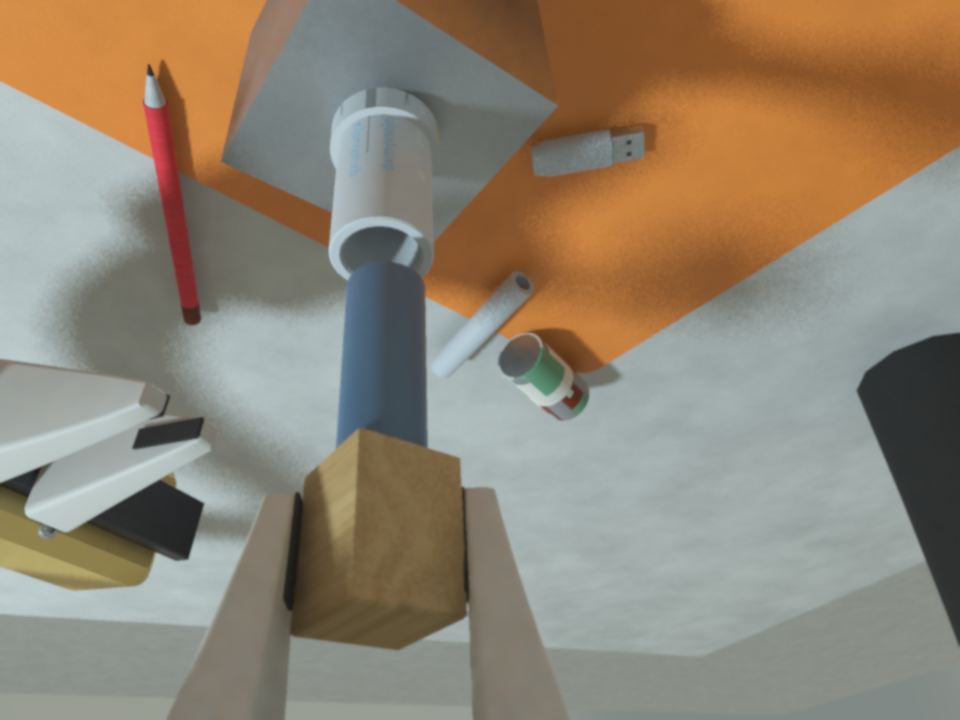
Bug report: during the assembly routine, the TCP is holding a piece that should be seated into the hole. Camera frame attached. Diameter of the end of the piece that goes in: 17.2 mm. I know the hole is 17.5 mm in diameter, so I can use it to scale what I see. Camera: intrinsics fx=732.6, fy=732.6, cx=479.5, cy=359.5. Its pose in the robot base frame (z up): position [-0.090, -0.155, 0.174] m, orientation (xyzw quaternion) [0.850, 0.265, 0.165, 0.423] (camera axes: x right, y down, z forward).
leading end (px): (386, 283)
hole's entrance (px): (381, 256)
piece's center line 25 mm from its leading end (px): (384, 376)
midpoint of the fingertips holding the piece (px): (381, 496)
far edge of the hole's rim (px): (381, 282)
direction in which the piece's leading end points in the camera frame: [-0.06, -0.81, 0.59]
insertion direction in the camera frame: [-0.06, -0.81, 0.59]
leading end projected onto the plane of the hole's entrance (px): (387, 260)

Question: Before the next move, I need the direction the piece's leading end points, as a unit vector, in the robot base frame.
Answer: [0.00, 0.00, -1.00]

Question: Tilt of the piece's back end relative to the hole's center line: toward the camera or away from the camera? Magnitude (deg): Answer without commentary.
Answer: 0.0°

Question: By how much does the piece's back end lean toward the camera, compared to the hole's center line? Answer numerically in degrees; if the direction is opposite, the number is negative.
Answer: 0.0

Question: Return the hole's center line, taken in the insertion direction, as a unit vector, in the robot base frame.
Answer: [0.00, 0.00, -1.00]

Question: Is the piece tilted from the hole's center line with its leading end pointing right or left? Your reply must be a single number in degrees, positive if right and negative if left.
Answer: 0.0

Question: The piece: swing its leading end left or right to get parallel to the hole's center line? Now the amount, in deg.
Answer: 0.0°
